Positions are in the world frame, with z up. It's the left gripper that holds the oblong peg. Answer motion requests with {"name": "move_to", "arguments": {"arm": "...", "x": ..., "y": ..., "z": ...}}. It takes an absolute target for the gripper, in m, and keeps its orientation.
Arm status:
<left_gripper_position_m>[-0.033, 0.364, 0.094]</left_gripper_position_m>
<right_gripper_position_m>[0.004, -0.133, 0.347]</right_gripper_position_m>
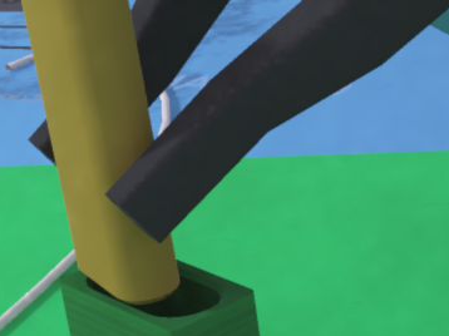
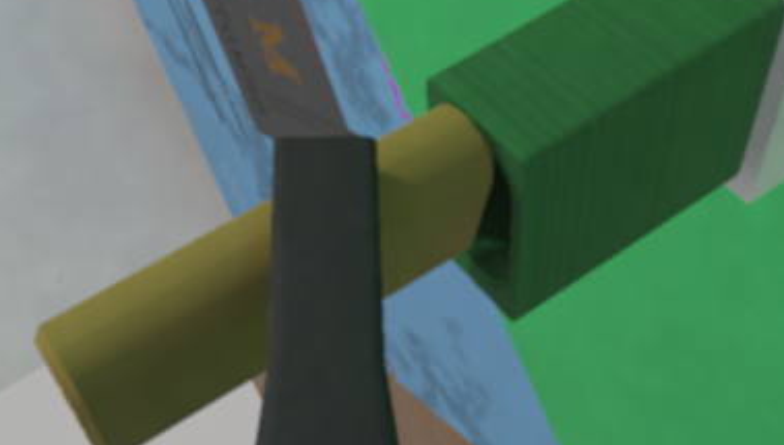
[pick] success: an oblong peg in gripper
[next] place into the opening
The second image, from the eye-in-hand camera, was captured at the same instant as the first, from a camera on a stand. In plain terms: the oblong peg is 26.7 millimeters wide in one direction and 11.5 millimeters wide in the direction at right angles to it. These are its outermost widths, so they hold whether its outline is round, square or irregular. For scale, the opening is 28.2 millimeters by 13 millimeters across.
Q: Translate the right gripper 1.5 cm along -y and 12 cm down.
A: {"name": "move_to", "arguments": {"arm": "right", "x": 0.004, "y": -0.148, "z": 0.227}}
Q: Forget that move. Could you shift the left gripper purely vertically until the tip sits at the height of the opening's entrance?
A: {"name": "move_to", "arguments": {"arm": "left", "x": -0.033, "y": 0.364, "z": 0.093}}
